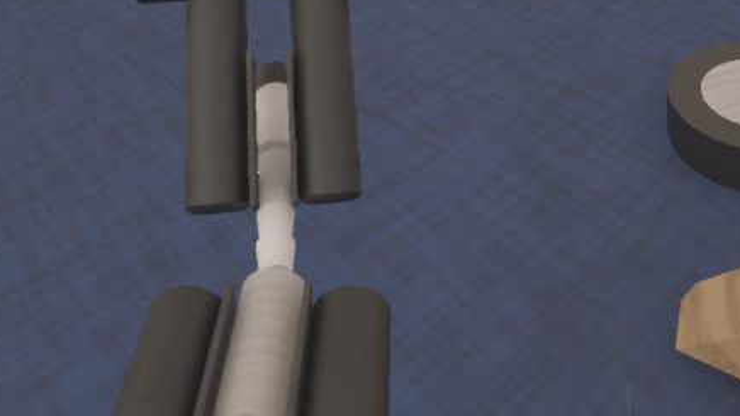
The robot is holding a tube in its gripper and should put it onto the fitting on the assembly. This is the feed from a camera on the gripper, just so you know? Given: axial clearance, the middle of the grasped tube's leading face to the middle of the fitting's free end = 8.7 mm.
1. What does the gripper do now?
Swing the tube's rear end 8 degrees to the right and 3 degrees away from the viewer, pivoting on its leading end. Move the tube 6.3 mm away from the viewer. Then guide it straight on.

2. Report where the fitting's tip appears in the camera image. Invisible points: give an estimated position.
(275, 276)

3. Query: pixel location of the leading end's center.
(275, 291)

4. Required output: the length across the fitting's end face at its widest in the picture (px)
32 px

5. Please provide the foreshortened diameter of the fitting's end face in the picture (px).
23 px

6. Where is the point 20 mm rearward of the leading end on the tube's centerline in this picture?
(255, 404)

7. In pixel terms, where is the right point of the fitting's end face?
(291, 275)

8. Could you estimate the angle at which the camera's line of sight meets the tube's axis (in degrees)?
46 degrees

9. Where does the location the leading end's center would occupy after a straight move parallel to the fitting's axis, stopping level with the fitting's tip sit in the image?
(275, 249)

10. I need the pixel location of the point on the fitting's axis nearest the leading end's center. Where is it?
(275, 319)
